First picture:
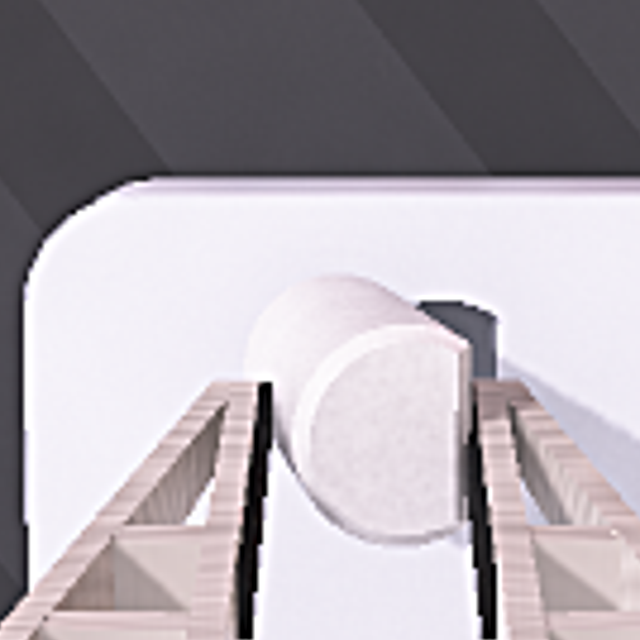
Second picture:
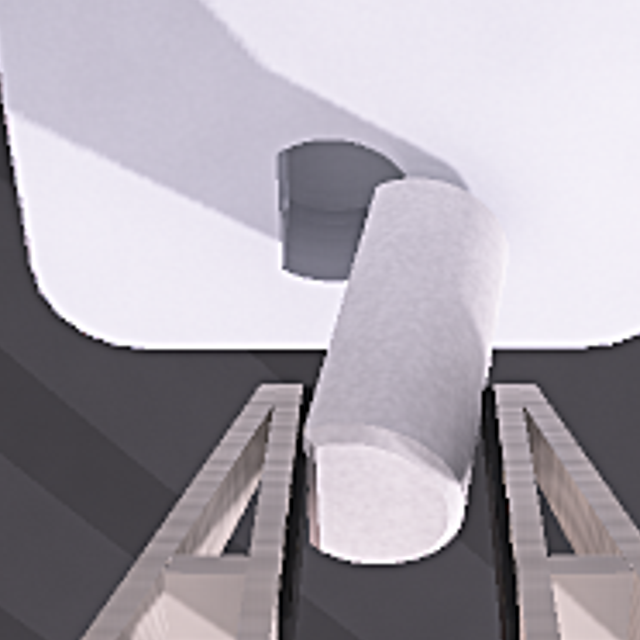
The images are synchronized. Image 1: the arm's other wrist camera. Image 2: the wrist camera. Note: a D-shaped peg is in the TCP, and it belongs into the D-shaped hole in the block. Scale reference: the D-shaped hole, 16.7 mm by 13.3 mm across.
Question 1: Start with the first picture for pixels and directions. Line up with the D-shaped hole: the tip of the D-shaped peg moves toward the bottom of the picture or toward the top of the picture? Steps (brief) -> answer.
Tip at (335, 365), D-shaped hole at (441, 394)
Gap along the axis ≈ 0.8 mm
Pushed straight in, it lands at (335, 363)
Its miss has a component of 30.8 px toward the top of the picture
Scale that way ≈ 11.27 px/mm
Offset = 30.8 / 11.27 = 2.7 mm
So: down
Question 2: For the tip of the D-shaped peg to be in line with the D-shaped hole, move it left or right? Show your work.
Tip at (335, 365), D-shaped hole at (441, 394)
Gap along the axis ≈ 0.8 mm
Pushed straight in, it lands at (335, 363)
Its miss has a component of 105.7 px left
Scale that way ≈ 11.49 px/mm
Offset = 105.7 / 11.49 = 9.2 mm
So: right
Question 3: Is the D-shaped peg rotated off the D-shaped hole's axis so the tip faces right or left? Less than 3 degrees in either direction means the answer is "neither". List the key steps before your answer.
Tip at (335, 365)
30 mm back along its center line: (396, 427)
If it were straight, that would be at (325, 433)
The difference has a component of 70.6 px right
At about 13.83 px/mm, that's 70.6 / 13.83 = 5.1 mm
Its back end leans asin(5.1 / 30) = 10° that way, so its tip points left
So: left
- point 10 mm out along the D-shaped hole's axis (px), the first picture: (444, 416)
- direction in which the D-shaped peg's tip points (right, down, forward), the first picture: [-0.16, -0.01, 0.99]
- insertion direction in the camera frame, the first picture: [0.01, -0.02, 1.00]
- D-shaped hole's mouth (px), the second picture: (330, 213)
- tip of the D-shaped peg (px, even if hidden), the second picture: (426, 240)
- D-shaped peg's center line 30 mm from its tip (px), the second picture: (371, 463)
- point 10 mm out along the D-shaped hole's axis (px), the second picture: (327, 277)
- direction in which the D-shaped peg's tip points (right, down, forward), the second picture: [0.16, -0.57, 0.81]
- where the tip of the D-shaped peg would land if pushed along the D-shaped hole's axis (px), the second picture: (426, 235)
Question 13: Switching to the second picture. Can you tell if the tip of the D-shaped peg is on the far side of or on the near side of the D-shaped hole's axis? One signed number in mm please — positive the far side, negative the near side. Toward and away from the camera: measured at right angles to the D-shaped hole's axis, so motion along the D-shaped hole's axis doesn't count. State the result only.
2.6
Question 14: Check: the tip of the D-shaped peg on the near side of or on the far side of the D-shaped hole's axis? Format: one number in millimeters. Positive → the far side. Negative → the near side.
2.6
